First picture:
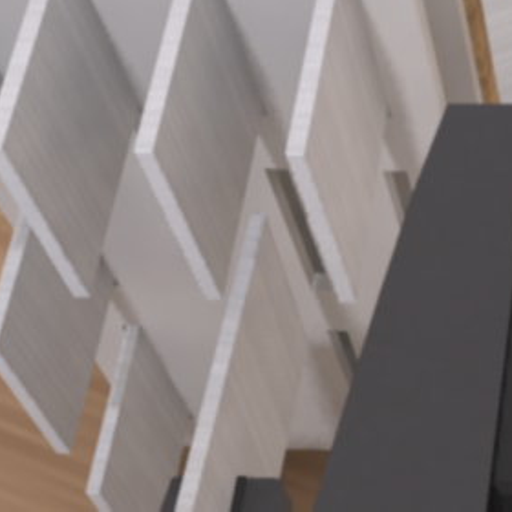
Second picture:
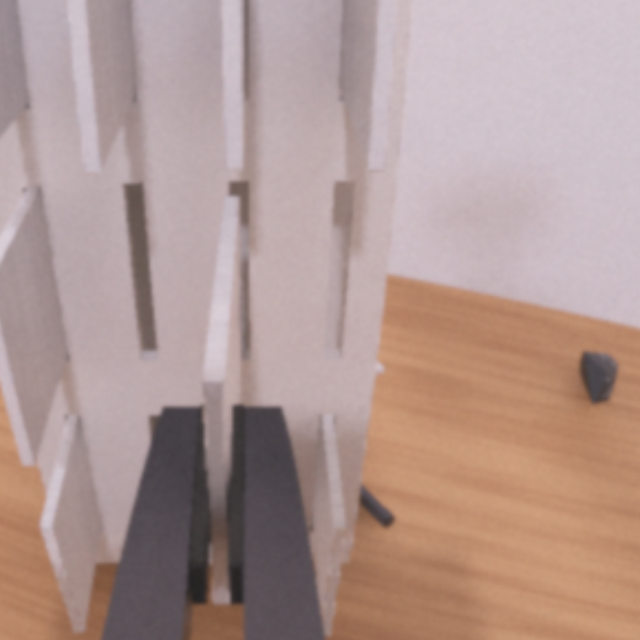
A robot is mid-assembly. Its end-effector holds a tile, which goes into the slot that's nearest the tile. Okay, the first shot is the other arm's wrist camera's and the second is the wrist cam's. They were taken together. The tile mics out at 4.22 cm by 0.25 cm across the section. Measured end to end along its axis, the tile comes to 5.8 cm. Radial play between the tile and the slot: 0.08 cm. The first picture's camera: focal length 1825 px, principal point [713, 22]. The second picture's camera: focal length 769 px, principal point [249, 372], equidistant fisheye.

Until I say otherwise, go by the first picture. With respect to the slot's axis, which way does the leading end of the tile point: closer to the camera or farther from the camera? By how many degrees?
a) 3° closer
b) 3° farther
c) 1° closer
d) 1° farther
b
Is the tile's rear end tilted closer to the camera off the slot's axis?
Yes
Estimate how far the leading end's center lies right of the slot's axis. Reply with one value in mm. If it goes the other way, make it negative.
-1.6
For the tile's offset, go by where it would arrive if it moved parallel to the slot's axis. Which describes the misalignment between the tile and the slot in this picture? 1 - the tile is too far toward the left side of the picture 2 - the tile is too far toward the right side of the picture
1
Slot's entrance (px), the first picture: [300, 232]
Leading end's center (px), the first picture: [281, 280]
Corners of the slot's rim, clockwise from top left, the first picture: [264, 168], [287, 168], [332, 290], [311, 290]
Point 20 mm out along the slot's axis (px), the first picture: [281, 332]
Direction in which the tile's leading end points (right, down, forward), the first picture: [0.05, -0.76, 0.65]
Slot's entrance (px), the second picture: [239, 276]
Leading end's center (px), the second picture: [233, 296]
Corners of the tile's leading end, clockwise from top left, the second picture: [225, 196], [239, 196], [240, 384], [228, 384]
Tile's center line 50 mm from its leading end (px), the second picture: [220, 469]
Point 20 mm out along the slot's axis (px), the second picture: [238, 332]
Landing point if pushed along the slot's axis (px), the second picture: [234, 268]
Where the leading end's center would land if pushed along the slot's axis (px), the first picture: [291, 227]
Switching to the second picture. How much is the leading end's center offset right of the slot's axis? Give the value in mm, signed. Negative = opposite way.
-1.2
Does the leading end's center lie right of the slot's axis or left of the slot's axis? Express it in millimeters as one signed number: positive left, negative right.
1.2
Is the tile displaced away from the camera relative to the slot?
No
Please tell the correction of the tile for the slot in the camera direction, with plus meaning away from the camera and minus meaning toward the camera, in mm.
+2.0 mm
